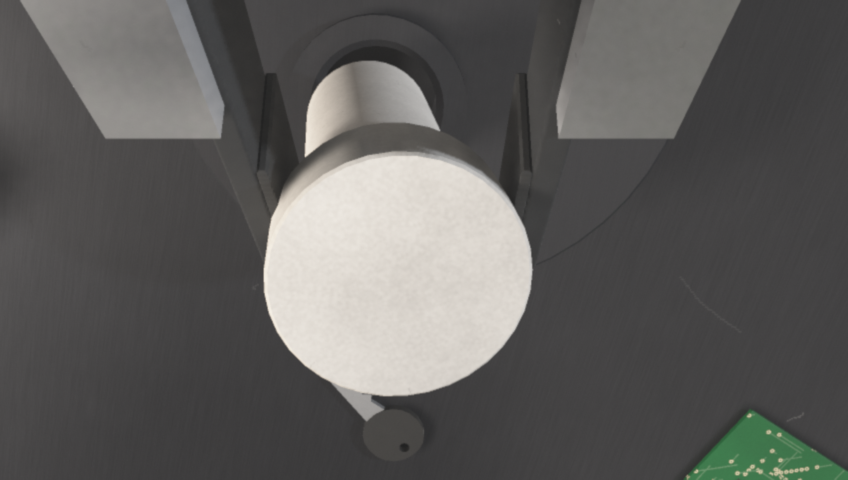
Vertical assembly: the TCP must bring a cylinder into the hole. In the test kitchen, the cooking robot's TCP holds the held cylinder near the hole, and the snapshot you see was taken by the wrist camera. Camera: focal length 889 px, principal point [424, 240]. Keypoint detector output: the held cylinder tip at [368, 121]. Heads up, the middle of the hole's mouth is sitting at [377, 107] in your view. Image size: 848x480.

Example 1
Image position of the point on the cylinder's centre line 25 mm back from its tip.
[374, 150]
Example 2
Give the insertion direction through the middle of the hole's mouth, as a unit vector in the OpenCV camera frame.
[0.00, -0.37, 0.93]
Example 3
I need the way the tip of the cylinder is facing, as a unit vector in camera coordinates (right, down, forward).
[-0.11, -0.38, 0.92]
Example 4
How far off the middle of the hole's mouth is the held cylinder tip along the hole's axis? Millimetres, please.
Hard to tell when looking along the axis: about 10 to 34 mm. A side view would help.
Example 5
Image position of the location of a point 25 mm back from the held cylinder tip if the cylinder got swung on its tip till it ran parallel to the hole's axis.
[361, 149]
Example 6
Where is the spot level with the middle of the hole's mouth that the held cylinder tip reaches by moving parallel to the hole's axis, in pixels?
[371, 109]
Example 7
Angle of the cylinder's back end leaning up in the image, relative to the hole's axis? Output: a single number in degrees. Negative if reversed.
-1
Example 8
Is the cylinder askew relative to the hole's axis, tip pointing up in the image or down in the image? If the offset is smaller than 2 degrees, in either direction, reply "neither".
neither
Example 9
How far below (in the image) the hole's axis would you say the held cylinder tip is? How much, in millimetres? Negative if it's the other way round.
1
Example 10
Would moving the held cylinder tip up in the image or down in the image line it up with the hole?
up
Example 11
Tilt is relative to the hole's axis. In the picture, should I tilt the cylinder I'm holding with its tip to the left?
No
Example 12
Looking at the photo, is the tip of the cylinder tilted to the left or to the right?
To the left.
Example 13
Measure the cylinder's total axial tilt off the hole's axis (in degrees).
6
